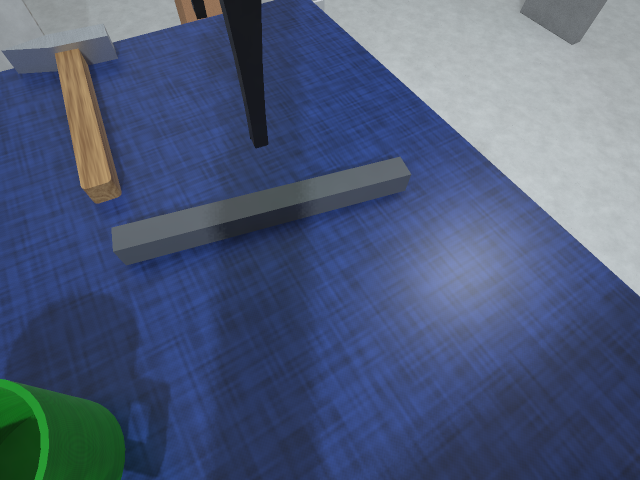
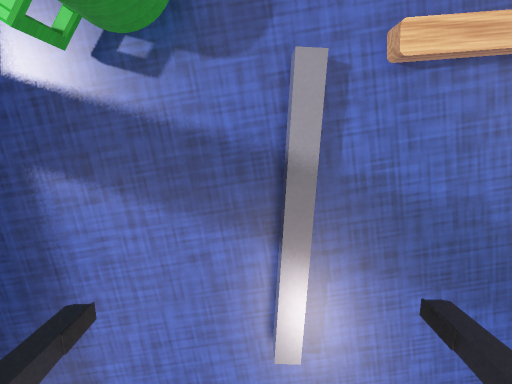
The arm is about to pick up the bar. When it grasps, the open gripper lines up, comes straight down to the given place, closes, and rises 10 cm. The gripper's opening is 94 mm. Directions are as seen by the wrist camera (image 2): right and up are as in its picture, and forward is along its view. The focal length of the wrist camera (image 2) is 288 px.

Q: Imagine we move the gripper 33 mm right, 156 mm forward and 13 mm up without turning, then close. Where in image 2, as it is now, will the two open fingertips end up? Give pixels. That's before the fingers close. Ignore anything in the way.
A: (239, 217) and (352, 216)

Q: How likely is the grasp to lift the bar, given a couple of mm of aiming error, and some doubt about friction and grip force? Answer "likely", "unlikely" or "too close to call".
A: likely
